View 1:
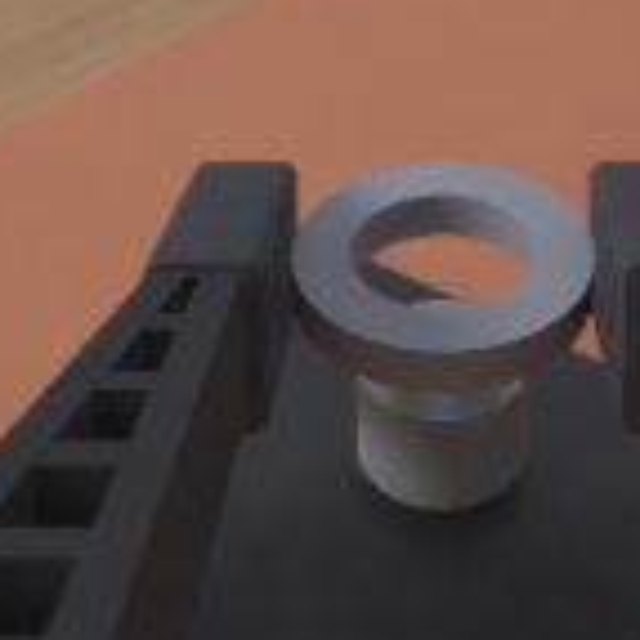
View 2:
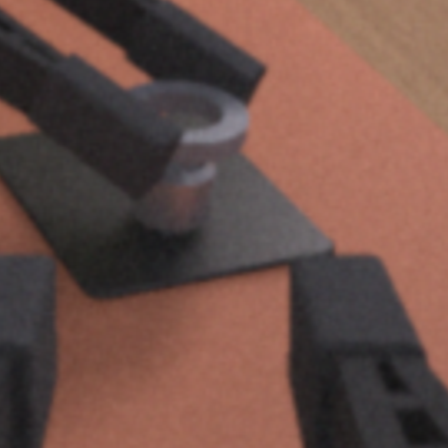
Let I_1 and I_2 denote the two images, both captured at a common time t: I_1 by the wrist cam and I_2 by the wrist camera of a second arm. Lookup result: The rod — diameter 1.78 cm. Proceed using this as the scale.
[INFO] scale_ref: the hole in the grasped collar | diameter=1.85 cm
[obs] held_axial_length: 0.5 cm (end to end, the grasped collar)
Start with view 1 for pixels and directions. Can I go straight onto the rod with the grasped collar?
Yes. It's lined up and straight, so slide it straight on.
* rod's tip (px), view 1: x=442, y=343
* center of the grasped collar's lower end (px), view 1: x=443, y=291
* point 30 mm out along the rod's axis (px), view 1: x=442, y=94
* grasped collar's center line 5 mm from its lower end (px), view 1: x=443, y=251
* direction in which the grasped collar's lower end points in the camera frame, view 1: [0.00, 0.89, 0.45]
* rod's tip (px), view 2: x=176, y=157
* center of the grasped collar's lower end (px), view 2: x=179, y=131
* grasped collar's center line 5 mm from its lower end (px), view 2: x=181, y=111
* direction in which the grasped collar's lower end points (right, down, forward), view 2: [-0.10, 0.91, 0.41]
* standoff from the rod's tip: 6.7 mm
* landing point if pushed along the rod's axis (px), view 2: x=176, y=157
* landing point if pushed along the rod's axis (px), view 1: x=443, y=343
